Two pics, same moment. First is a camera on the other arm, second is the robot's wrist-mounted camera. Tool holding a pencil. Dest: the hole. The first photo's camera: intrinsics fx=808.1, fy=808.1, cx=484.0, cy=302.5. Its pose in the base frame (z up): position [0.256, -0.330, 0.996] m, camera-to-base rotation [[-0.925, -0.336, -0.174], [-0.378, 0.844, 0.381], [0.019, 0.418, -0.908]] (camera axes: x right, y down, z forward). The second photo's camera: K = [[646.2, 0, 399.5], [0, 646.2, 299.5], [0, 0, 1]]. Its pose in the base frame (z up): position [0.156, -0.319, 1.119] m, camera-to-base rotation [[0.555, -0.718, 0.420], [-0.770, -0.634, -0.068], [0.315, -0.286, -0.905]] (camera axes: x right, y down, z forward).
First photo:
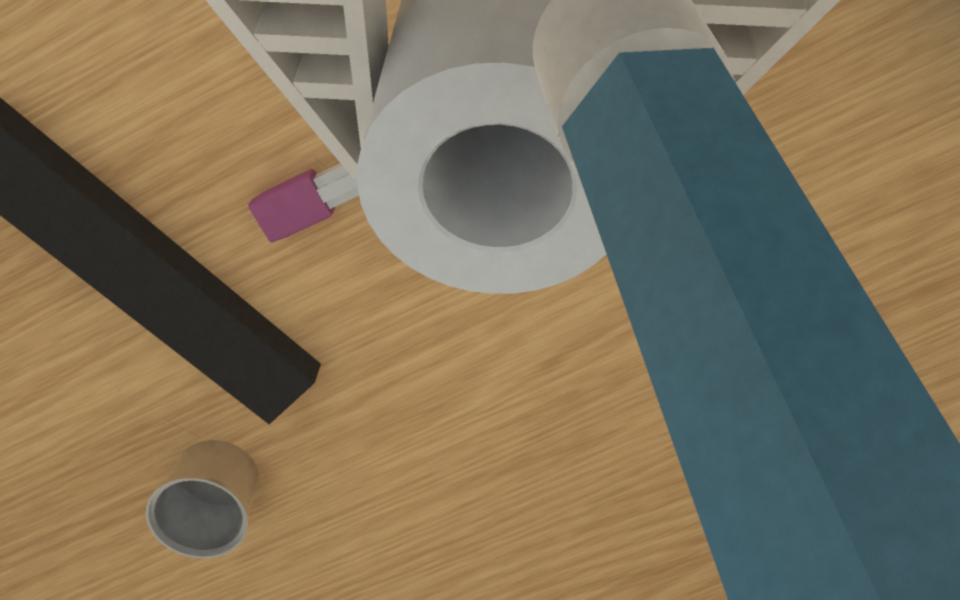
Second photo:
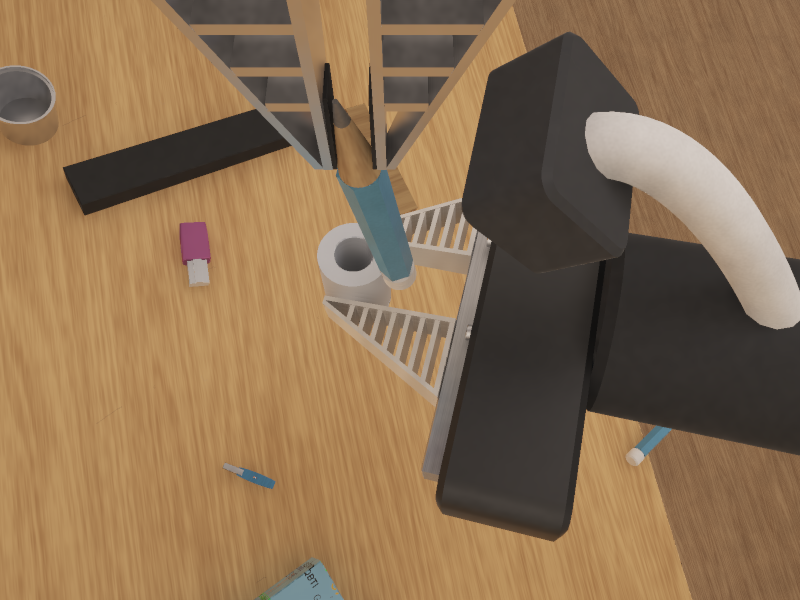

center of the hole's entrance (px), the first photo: [497, 192]
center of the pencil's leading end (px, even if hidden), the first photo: [608, 32]
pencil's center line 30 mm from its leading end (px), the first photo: [796, 428]
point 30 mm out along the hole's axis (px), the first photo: [480, 506]
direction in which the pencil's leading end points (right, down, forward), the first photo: [-0.15, -0.74, 0.65]
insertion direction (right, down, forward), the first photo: [0.04, -0.70, 0.71]
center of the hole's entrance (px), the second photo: [353, 253]
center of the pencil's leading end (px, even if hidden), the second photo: [400, 275]
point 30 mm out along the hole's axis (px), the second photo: [346, 201]
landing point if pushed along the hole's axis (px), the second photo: [400, 283]
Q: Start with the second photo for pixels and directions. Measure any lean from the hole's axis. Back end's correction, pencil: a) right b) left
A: a
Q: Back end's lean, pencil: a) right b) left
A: b
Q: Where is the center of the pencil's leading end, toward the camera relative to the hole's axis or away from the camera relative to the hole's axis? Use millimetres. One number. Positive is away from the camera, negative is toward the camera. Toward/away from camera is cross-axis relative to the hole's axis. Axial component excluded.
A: -12
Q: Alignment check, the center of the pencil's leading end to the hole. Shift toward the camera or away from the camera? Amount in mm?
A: away, 12 mm
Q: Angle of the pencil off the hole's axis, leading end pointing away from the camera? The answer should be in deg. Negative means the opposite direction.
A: 9
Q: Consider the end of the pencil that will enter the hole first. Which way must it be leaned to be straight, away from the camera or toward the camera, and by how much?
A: Toward the camera, 9°
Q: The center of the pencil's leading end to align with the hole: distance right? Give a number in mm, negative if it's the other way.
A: -14
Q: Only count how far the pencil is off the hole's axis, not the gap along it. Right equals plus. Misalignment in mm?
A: 14 mm
